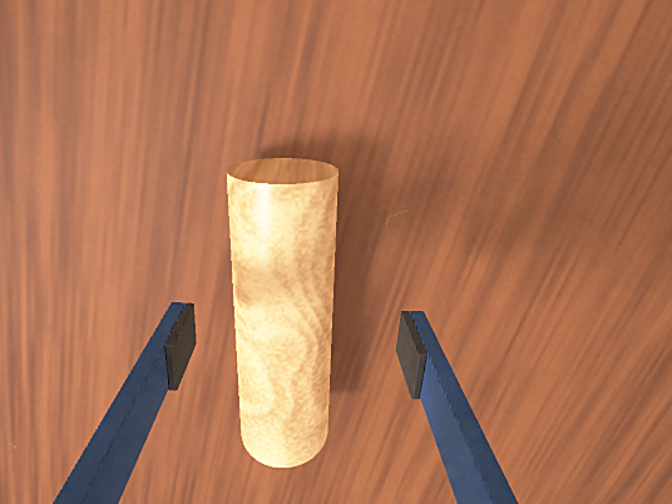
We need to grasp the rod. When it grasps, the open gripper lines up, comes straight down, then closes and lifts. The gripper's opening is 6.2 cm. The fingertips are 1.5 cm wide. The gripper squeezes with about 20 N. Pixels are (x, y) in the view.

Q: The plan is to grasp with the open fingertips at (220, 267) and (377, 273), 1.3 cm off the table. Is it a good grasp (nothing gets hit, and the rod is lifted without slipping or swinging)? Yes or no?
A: Yes
